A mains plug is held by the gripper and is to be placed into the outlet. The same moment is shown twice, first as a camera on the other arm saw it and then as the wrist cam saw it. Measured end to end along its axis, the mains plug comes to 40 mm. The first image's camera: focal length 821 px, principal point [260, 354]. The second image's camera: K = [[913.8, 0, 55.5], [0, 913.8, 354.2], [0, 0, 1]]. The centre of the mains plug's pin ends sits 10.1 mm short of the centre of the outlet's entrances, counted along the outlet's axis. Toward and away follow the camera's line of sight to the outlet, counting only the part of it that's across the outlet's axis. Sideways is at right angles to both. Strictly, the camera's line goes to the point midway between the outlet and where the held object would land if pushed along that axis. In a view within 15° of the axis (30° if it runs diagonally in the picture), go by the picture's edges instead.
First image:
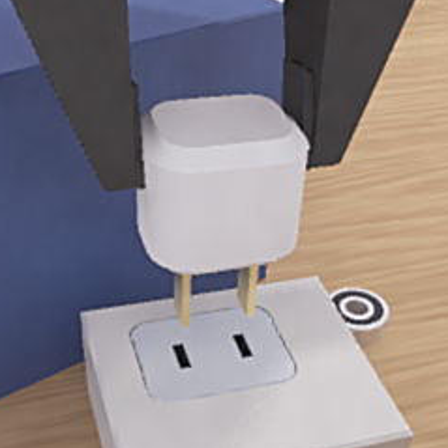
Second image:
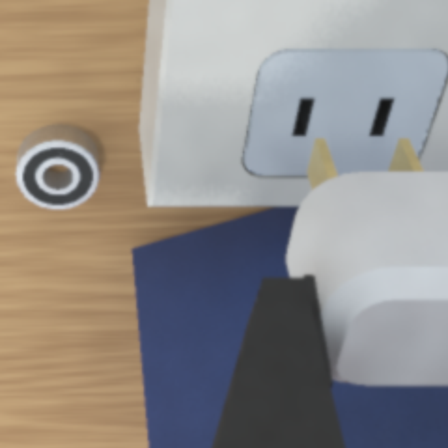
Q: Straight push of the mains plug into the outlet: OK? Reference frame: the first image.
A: Yes. It's lined up and straight, so guide it straight in.
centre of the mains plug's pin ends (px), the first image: [214, 312]
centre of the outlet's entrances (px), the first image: [212, 350]
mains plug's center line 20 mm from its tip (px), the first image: [217, 226]
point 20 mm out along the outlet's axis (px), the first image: [215, 271]
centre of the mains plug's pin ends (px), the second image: [356, 154]
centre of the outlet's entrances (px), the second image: [342, 117]
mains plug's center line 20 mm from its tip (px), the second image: [388, 238]
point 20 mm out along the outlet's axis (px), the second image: [371, 193]
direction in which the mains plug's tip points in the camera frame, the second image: [0.00, -0.74, 0.68]
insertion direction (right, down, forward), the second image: [0.00, -0.74, 0.68]
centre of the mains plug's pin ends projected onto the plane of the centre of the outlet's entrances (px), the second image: [342, 117]
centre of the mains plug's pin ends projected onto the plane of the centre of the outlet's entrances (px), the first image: [212, 350]
